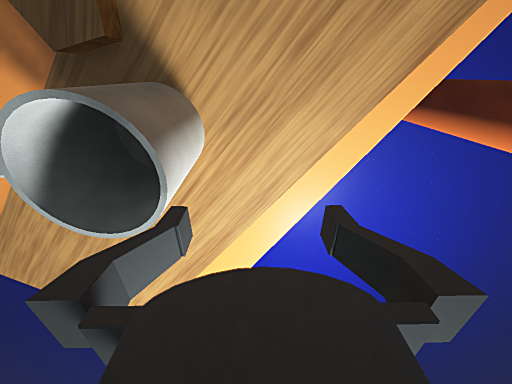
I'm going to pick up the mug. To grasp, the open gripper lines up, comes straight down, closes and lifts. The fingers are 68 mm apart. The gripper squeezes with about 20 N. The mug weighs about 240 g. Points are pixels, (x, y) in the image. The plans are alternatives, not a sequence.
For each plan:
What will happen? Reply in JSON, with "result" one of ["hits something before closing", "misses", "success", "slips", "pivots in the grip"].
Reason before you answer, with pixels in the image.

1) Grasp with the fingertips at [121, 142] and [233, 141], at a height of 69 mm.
Way in: clear.
The fingers overlap it by 30 mm from their tips.
Width at the pads: 8 mm
Once gripped, the pads press on it about 5° from head-on.
Weight: about 240 g
Center of mass: [129, 145], 44 mm horizontally from the middle of where it's gripped
The pads can hold that.
Answer: {"result": "success"}

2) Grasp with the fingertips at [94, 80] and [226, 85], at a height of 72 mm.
Way in: a finger hits the mug at [59, 99].
Answer: {"result": "hits something before closing"}
